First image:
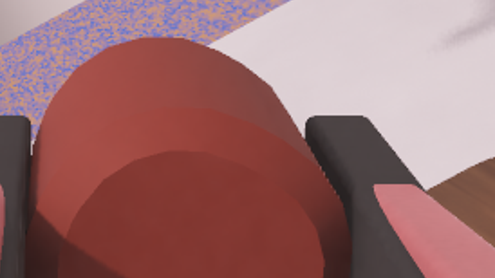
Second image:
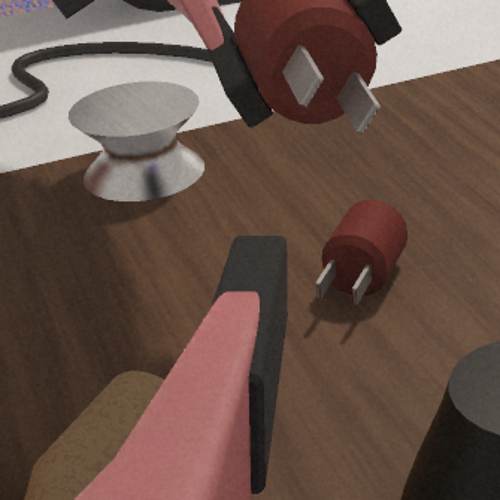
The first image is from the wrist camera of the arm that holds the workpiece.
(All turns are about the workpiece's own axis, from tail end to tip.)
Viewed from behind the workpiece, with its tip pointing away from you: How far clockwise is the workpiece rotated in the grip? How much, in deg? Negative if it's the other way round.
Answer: 29

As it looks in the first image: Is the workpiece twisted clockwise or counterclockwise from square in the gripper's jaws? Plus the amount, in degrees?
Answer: clockwise, 29°

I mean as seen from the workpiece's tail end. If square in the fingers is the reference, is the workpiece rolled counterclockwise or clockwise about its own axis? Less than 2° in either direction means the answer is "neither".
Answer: clockwise

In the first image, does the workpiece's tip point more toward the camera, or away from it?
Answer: away

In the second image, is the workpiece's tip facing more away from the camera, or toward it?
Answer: toward
